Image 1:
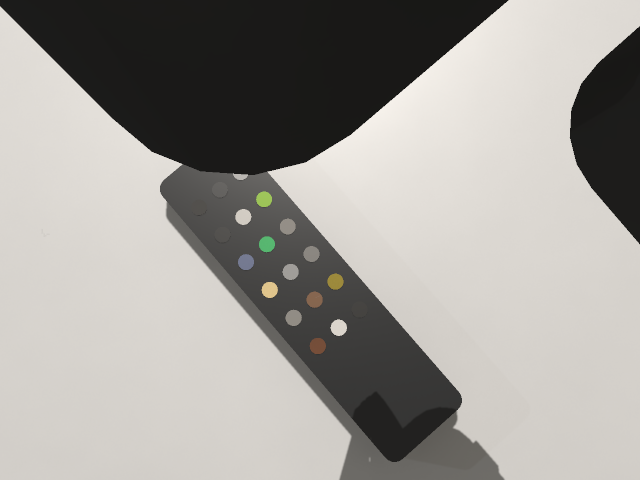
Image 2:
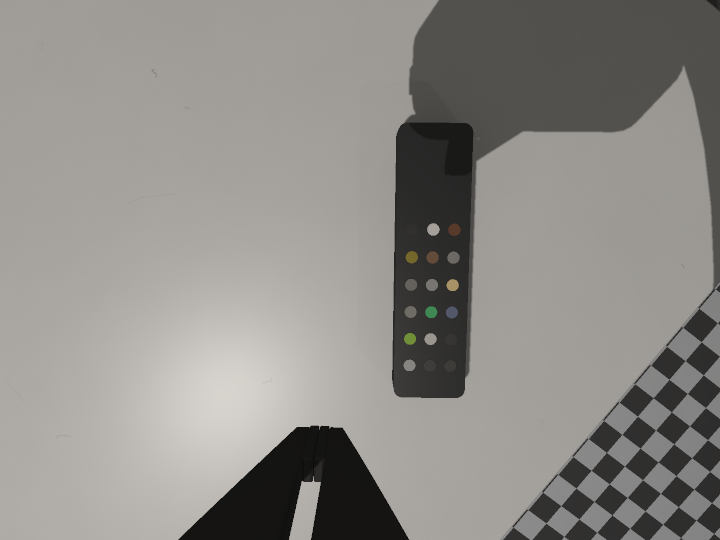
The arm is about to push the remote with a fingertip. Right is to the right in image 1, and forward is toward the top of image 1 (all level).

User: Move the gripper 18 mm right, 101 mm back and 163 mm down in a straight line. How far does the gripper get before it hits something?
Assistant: All the way
